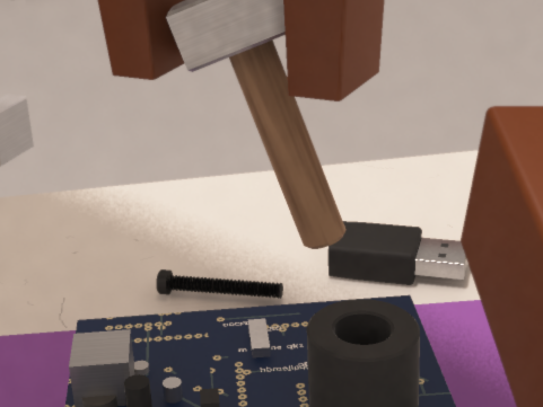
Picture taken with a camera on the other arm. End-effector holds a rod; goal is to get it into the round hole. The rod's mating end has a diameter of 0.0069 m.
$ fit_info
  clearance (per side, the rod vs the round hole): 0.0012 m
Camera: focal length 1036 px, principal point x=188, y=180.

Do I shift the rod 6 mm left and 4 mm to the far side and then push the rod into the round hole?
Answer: Not yet. That move goes the wrong way. Swing the rod's back end 19 deg right and 10 deg to the near side, pivoting on its lower end. Shift the rod 6 mm right and 4 mm to the far side. Then guide it straight in.
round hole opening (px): x=362, y=327
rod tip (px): x=326, y=241
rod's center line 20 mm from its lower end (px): x=279, y=122
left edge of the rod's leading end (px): x=309, y=246
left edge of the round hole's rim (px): x=334, y=327
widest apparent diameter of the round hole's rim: 58 px
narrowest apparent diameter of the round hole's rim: 31 px
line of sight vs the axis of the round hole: 57 deg
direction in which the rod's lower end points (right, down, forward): [0.38, 0.90, 0.20]
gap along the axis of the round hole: 18 mm
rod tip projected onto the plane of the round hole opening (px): x=328, y=339
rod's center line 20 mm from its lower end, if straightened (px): x=323, y=120
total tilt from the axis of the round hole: 21 deg
